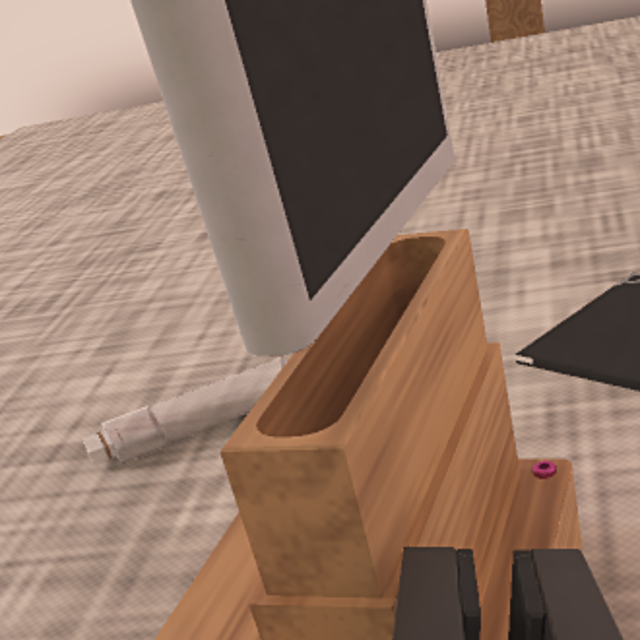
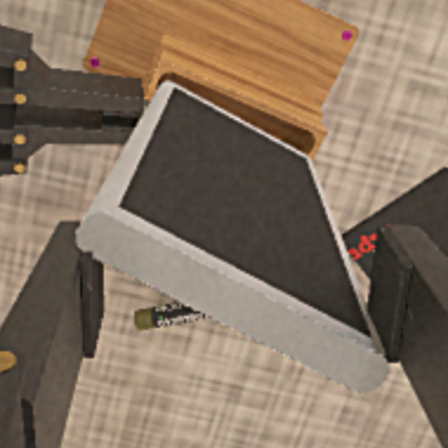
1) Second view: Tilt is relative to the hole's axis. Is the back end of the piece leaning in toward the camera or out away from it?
toward
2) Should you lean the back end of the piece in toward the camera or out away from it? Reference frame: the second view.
away
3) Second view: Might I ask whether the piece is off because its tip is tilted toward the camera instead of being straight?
No
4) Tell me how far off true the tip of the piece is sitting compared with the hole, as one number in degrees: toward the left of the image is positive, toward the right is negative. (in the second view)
-3°
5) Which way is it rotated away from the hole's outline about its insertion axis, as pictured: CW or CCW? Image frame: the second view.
CW
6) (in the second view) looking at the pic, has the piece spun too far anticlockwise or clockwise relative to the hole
clockwise
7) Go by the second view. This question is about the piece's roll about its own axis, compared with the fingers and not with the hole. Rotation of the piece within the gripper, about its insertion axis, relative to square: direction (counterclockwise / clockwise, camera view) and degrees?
clockwise, 27°
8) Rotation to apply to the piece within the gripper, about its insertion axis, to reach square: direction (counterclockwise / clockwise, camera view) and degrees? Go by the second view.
counterclockwise, 27°
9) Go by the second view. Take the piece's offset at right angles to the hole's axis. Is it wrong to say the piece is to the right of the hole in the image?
Yes
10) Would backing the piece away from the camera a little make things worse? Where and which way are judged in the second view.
Yes
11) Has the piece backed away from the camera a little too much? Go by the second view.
Yes
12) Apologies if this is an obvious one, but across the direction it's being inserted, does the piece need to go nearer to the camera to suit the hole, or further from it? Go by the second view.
nearer
